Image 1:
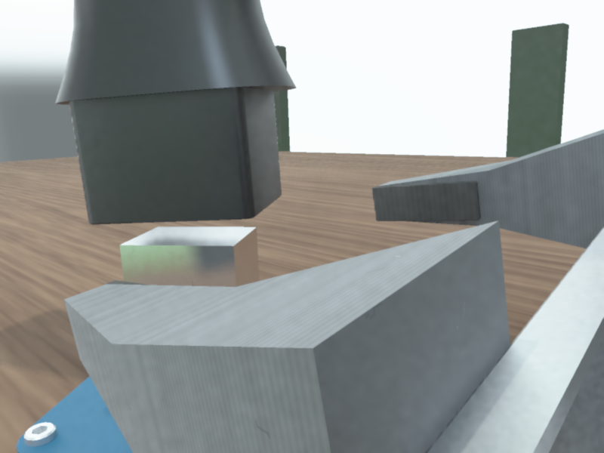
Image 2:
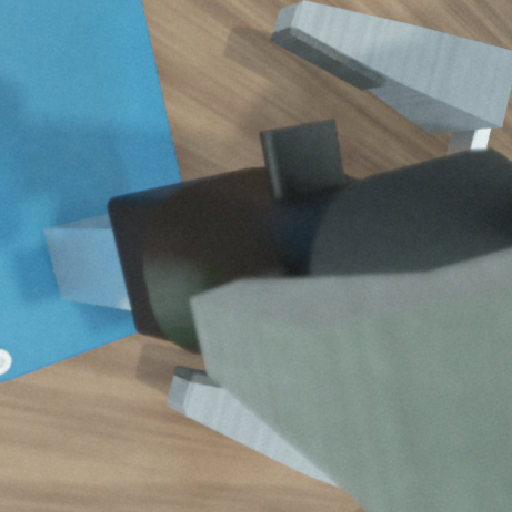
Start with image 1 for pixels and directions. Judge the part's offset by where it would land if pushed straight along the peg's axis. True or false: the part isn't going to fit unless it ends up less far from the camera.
True
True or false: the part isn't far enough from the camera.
False
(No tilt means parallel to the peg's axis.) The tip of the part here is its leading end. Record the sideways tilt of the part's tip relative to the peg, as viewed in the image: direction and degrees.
Right, 2°
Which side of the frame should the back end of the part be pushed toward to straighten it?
Right
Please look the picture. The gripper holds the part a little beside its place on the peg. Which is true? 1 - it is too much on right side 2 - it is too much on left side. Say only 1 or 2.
1
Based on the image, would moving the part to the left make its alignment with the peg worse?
No
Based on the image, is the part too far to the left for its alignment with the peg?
No
